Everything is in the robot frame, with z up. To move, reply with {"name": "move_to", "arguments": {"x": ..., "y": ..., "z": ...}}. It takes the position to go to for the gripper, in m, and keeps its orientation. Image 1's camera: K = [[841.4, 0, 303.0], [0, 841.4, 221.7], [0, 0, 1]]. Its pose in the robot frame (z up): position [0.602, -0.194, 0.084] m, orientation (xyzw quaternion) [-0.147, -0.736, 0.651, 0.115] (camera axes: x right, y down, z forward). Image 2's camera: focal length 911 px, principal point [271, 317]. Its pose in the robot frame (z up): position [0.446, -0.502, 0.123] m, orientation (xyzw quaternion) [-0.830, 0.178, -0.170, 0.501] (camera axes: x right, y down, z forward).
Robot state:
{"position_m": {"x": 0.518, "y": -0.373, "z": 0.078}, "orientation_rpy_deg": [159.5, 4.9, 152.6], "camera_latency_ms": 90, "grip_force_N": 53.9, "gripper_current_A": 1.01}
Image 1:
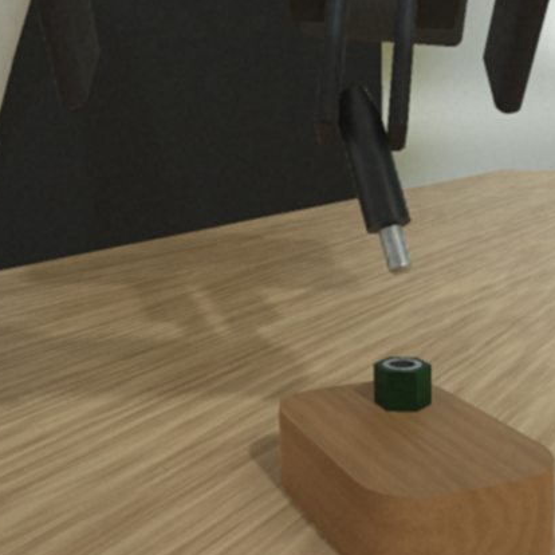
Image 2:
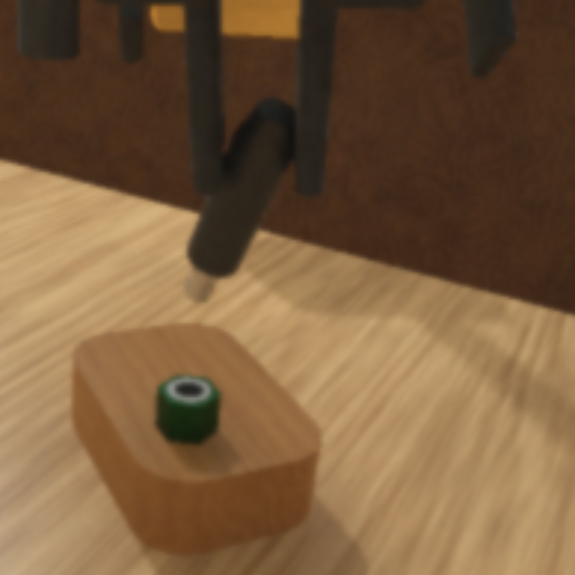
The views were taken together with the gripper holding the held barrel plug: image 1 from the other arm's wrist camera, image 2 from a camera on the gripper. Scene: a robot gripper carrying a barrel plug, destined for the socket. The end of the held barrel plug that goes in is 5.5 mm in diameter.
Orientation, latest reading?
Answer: [159.5, 4.9, 152.6]

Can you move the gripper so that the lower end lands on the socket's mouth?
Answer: {"name": "move_to", "arguments": {"x": 0.518, "y": -0.373, "z": 0.057}}

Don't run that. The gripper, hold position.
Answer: {"name": "move_to", "arguments": {"x": 0.518, "y": -0.373, "z": 0.078}}
